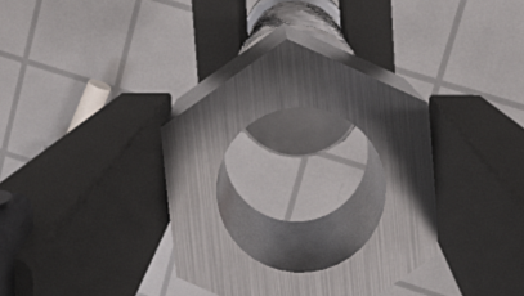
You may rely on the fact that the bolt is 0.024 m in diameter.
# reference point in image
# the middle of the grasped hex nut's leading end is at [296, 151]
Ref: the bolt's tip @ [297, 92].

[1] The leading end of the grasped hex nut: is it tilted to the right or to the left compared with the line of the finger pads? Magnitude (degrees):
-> left, 2 degrees

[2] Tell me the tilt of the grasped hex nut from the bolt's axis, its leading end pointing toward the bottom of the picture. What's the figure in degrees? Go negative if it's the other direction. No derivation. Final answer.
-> 0

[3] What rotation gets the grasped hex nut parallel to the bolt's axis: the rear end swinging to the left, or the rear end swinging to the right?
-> left

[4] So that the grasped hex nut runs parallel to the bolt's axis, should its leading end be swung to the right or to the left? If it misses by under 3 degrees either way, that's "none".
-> none

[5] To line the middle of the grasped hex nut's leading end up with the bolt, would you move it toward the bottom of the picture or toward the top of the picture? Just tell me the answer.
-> up

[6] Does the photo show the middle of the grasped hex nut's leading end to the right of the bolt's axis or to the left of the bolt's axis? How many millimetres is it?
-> 0 mm

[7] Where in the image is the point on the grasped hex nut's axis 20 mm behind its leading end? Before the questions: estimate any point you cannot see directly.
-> [301, 189]

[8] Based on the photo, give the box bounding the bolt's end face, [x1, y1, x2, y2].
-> [233, 29, 360, 154]

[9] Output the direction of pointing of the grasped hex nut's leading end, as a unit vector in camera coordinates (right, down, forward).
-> [0.00, -0.09, 1.00]

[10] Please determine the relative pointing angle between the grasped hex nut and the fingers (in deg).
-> 2 degrees

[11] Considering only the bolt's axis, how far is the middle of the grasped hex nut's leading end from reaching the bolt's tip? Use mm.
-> Can't tell exactly from nearly end-on: about 0 to 10 mm. A look from the side would settle it.

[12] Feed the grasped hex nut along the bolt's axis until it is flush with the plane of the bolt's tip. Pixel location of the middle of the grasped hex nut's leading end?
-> [295, 150]

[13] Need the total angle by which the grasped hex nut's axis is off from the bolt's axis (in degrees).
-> 2 degrees
